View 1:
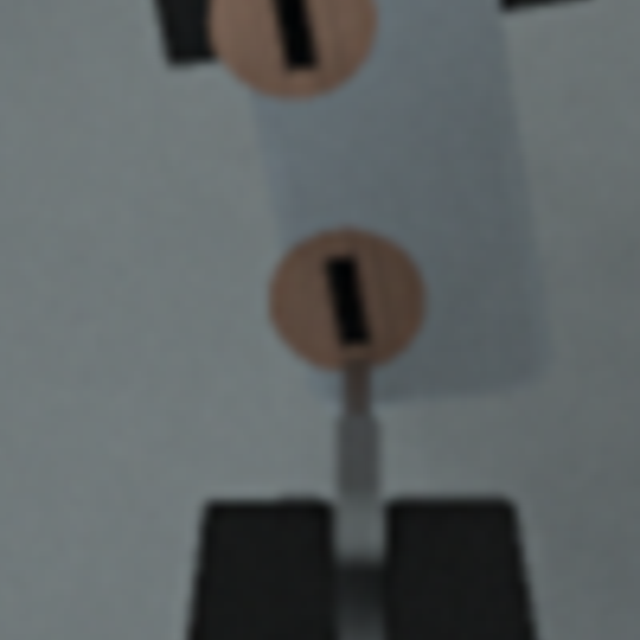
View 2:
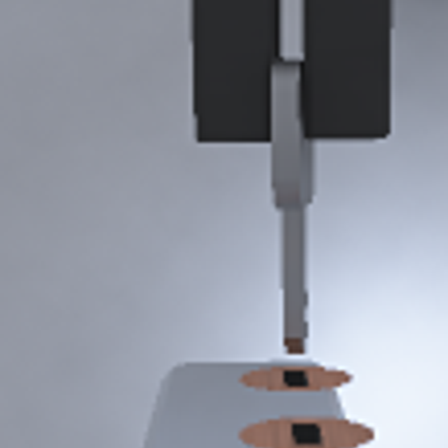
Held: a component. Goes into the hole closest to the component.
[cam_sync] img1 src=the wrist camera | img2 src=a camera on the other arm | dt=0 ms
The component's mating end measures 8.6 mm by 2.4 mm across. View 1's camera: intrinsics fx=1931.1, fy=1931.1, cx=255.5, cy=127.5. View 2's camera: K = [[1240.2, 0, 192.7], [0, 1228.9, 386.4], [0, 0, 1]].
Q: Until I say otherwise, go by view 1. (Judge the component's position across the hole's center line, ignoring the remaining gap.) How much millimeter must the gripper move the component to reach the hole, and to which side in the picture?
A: 1 mm to the left
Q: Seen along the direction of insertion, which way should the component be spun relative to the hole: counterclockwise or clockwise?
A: It should be spun counterclockwise.
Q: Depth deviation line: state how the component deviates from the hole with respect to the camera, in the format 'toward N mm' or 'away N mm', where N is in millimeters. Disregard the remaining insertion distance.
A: away 8 mm
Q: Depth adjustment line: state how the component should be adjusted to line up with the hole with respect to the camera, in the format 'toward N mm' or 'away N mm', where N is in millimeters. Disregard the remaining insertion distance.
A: toward 8 mm
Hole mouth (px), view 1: (347,301)
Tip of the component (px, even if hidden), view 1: (357,385)
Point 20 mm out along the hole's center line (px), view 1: (347,405)
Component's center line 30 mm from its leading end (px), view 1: (359,567)
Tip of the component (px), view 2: (296,352)
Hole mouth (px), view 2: (295,378)
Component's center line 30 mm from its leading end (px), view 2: (293,127)
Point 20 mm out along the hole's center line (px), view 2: (294,224)
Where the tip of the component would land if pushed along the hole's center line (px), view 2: (296,365)
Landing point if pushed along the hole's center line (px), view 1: (356,376)
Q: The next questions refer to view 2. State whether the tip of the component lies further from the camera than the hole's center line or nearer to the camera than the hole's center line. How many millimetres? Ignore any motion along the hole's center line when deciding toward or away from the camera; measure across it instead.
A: Further, 8 mm
